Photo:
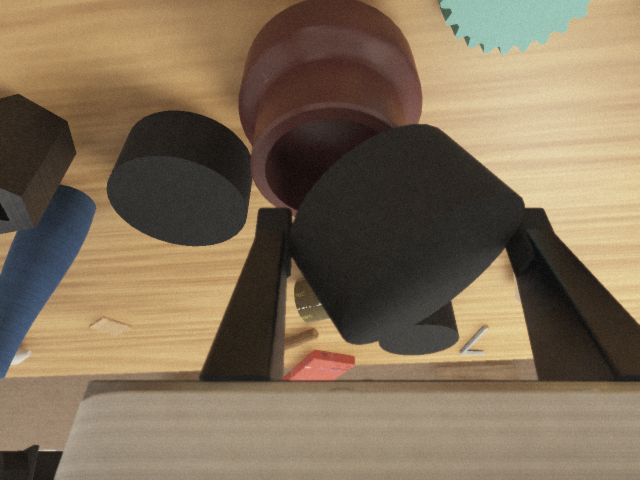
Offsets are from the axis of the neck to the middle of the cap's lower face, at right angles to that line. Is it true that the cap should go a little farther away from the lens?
No
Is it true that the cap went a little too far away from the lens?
Yes
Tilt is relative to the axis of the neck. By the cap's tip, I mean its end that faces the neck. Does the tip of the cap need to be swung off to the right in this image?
Yes.
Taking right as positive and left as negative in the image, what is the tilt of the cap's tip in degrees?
-29.2°
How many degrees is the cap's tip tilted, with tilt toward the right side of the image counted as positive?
-29.2°
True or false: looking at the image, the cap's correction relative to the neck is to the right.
False
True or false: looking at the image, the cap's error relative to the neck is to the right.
True
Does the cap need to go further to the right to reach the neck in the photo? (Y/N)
N
